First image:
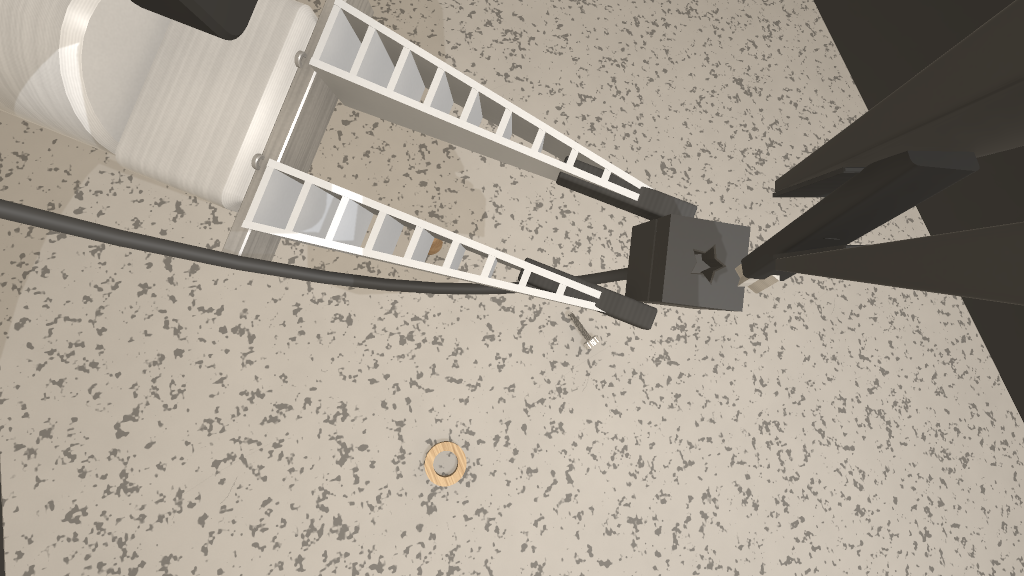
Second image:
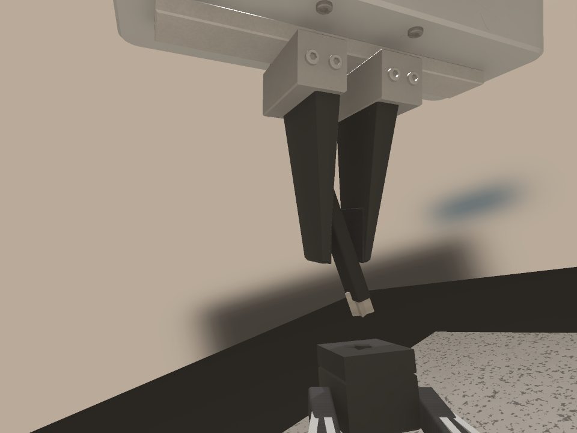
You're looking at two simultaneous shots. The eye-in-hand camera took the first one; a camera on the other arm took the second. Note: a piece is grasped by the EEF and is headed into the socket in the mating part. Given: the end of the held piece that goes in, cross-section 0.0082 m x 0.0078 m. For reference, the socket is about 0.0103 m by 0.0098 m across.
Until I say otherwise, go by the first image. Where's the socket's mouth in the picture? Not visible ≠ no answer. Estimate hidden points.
(707, 263)

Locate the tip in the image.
(748, 278)

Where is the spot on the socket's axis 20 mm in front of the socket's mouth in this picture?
(761, 257)

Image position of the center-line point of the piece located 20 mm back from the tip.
(803, 243)

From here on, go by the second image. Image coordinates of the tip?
(363, 312)

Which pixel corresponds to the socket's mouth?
(361, 346)

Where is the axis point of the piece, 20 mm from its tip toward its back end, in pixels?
(346, 261)

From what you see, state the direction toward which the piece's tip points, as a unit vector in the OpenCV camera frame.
[0.33, 0.94, 0.05]

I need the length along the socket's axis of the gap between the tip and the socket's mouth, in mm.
10.9 mm

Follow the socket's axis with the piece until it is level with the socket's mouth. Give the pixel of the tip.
(366, 343)

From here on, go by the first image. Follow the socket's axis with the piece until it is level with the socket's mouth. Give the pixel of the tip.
(720, 280)

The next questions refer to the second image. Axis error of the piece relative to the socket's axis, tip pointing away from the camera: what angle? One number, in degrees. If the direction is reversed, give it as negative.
16.7

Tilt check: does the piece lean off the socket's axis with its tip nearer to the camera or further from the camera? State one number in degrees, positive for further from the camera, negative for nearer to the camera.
16.7

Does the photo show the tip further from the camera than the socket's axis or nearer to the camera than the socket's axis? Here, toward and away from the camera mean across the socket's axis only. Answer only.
Further

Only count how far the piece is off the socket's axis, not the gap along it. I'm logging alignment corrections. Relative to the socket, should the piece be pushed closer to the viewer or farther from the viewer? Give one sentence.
It should be pushed closer to the viewer.

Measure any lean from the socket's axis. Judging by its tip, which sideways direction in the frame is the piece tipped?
Right

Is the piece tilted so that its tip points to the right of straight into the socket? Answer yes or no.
yes

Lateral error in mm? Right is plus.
1.7 mm

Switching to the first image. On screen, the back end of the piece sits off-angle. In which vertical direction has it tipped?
Up

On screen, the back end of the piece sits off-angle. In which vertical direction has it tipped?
Up
